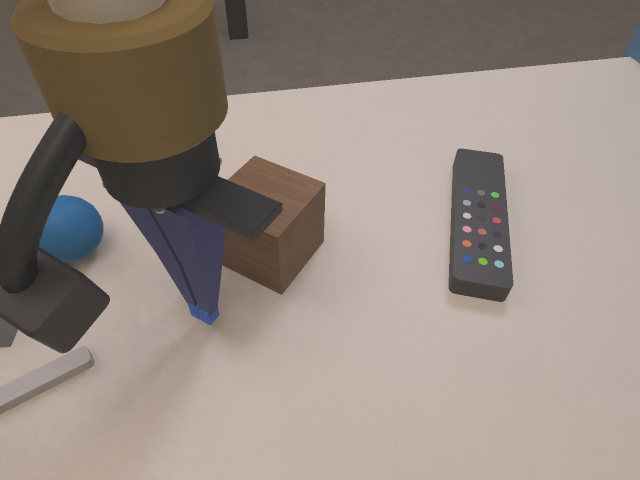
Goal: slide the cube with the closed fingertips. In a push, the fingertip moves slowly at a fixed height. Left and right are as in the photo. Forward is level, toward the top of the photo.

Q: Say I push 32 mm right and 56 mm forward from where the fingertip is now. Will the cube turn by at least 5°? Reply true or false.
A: false
